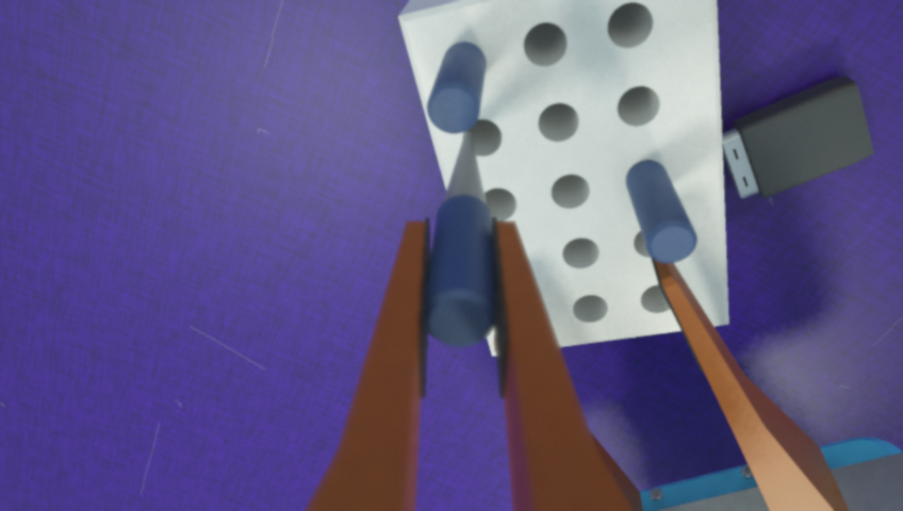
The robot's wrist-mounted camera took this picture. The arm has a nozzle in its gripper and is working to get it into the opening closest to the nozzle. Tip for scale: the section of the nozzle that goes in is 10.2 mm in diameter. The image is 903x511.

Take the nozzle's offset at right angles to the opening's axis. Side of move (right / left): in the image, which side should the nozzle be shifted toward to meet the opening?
Right

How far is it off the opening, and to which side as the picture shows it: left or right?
4.0 mm to the left

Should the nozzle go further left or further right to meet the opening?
right

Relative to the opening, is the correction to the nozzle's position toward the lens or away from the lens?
Away from the lens

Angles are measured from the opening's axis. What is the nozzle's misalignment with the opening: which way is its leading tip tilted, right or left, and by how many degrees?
Left, 3 degrees

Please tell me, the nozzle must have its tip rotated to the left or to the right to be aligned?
To the right.

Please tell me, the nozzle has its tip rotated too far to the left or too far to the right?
Too far to the left.
